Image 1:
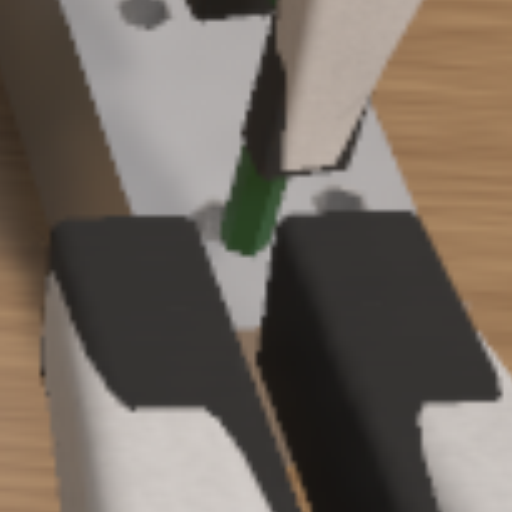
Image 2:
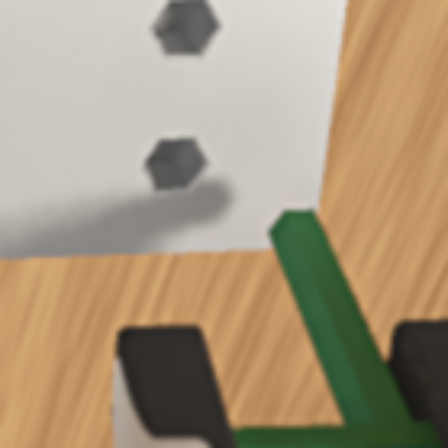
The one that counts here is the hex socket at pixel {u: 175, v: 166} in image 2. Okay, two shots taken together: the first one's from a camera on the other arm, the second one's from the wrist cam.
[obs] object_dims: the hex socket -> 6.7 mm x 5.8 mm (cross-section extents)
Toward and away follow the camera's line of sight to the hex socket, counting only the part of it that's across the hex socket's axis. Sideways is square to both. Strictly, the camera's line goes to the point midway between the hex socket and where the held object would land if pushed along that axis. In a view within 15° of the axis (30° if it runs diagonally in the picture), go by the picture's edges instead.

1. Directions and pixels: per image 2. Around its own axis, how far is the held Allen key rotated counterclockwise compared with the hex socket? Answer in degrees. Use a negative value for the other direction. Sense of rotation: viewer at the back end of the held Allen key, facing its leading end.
0
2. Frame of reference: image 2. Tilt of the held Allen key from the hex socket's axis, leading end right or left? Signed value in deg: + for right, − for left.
+2
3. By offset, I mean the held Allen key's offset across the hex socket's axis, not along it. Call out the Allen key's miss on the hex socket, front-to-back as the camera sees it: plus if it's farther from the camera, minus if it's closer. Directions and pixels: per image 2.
+7 mm
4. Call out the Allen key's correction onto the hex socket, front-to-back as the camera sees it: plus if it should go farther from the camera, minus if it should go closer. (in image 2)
-7 mm
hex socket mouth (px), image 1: (221, 221)
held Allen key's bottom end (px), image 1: (243, 240)
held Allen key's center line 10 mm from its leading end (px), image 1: (259, 184)
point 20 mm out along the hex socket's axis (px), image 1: (252, 116)
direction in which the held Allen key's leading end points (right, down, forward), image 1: [0.00, 0.64, 0.77]
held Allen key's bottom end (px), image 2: (295, 229)
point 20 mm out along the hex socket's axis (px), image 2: (215, 262)
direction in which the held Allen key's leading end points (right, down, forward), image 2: [-0.02, -0.54, 0.84]
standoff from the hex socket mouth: 10 mm
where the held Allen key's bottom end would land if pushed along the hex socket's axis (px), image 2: (270, 182)
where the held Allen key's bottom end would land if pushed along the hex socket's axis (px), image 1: (227, 291)
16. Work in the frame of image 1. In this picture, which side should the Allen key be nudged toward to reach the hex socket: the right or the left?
It should be nudged toward the left.
